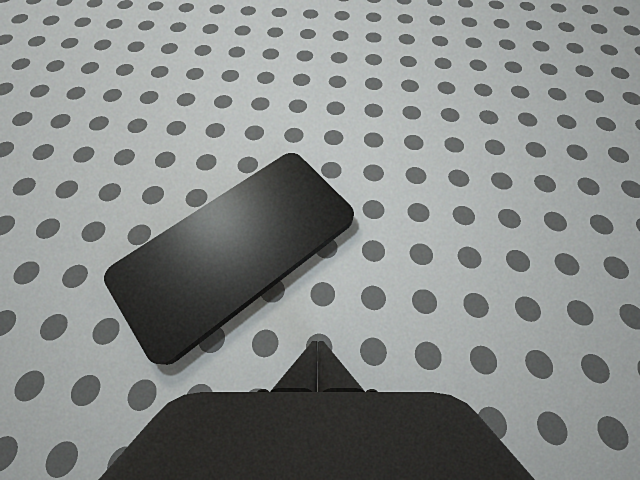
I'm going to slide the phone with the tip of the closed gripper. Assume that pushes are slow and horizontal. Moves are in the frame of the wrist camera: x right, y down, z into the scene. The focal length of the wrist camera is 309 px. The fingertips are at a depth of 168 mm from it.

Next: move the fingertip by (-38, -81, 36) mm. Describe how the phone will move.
It slides, and turns counterclockwise by about 35° (seen from above).
